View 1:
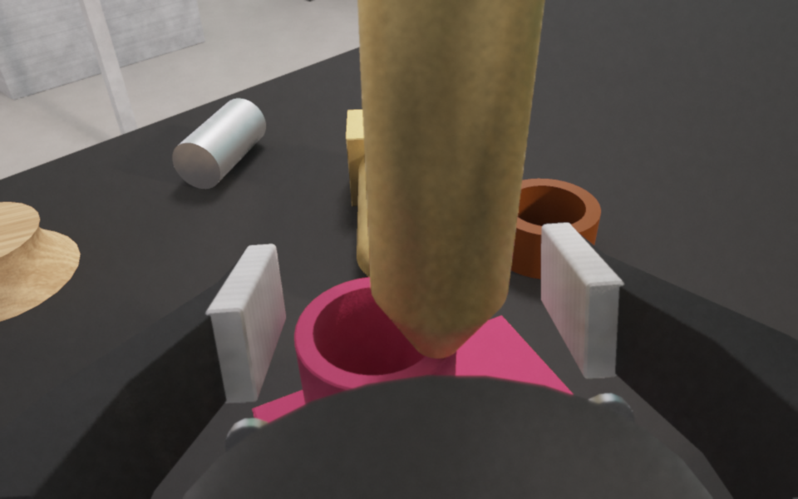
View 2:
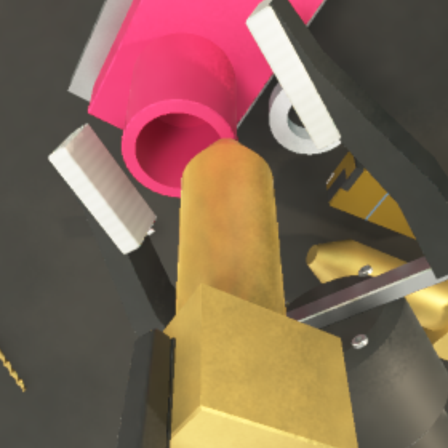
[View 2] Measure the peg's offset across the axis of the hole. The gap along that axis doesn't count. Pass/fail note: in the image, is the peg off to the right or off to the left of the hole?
Off to the right

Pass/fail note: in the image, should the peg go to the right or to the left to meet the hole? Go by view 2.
To the left

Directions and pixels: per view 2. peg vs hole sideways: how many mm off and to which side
14.0 mm, right

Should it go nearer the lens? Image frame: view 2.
No

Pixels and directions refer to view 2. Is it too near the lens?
Yes

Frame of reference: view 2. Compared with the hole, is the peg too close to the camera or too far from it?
Too close
